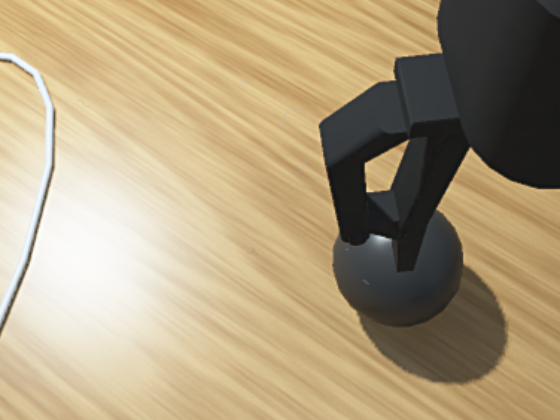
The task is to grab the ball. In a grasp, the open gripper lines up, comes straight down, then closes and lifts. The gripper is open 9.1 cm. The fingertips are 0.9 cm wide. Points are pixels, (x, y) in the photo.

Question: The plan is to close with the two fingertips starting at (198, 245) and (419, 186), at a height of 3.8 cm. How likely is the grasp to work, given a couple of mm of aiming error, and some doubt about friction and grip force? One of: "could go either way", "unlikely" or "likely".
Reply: unlikely
